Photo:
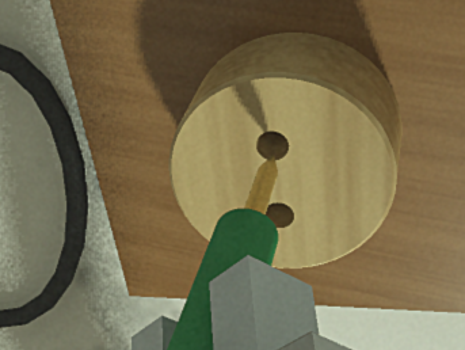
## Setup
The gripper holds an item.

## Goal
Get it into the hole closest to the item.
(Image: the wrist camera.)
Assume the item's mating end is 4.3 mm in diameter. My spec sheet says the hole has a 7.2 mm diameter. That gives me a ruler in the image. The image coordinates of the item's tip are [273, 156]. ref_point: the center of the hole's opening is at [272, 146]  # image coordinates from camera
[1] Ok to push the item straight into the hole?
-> Yes. It's lined up and straight, so guide it straight in.
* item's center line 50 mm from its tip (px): [221, 309]
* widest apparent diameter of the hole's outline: 33 px
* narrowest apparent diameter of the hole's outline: 29 px
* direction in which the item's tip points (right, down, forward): [0.31, -0.66, 0.68]
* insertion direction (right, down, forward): [0.31, -0.66, 0.68]
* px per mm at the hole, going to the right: 4.6
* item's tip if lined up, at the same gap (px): [270, 152]
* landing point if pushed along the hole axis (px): [275, 149]
